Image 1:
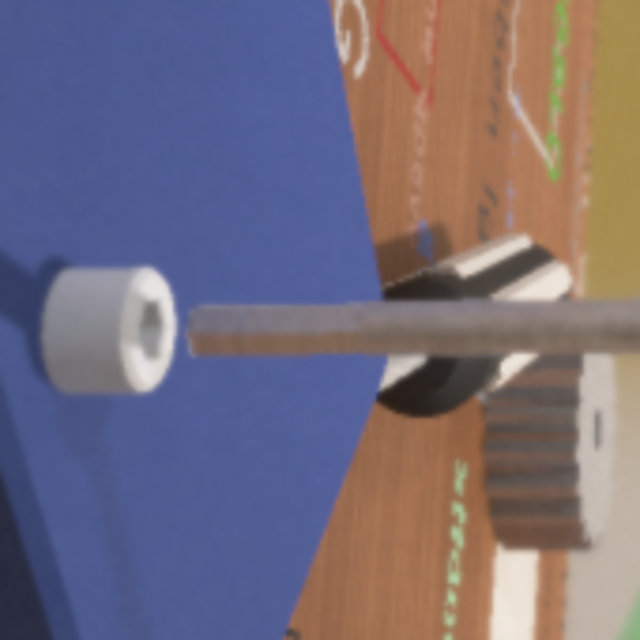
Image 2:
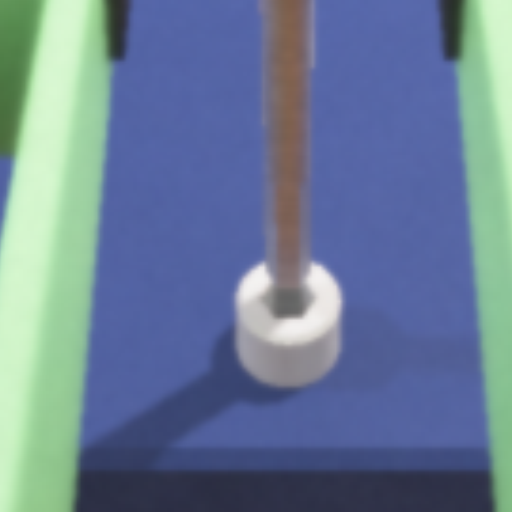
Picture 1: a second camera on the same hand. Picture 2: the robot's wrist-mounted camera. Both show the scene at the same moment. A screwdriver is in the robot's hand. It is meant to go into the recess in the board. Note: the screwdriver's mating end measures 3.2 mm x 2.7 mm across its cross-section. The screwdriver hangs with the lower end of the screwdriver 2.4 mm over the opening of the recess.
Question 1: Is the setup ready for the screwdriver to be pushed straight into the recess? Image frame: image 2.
Yes. It's lined up and straight, so slide it straight in.
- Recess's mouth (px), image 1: (153, 330)
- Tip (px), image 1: (194, 330)
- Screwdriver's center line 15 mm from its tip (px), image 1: (454, 327)
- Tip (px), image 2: (288, 273)
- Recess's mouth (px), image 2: (288, 296)
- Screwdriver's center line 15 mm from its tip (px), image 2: (287, 113)
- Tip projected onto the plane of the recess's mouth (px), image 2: (288, 297)
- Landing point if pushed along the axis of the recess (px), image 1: (152, 330)
